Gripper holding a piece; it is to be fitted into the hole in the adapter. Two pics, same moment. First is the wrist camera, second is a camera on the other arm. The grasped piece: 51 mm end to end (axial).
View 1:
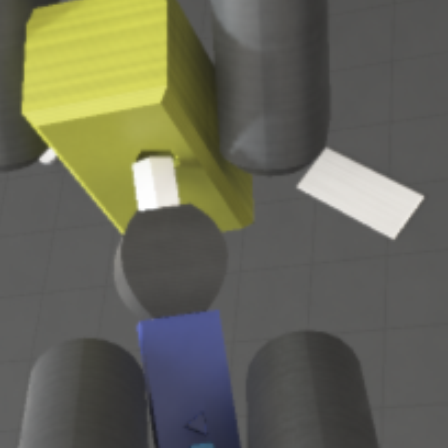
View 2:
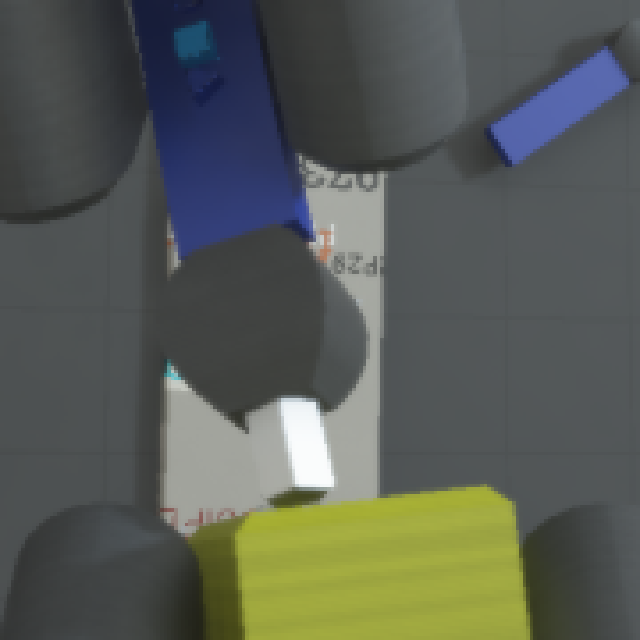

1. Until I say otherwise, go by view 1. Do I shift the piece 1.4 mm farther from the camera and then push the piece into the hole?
No. Swing the piece's rear end 8° left and 16° closer to the camera, pivoting on its tip. Twist it 24° counterclockwise, as seen from its rear end. Then make that move, and guide it straight in.
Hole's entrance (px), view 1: (156, 161)
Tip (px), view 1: (153, 161)
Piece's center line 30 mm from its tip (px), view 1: (192, 413)
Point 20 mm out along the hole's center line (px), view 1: (157, 313)
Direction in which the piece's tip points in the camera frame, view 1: [-0.16, -0.95, 0.26]
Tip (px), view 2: (298, 497)
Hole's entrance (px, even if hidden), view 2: (298, 510)
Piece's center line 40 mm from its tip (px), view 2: (197, 5)
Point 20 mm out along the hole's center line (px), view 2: (266, 223)
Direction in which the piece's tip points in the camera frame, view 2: [0.20, 0.87, -0.46]
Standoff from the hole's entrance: 0.9 mm
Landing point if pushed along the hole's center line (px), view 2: (299, 509)
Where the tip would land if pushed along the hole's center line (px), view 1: (153, 155)
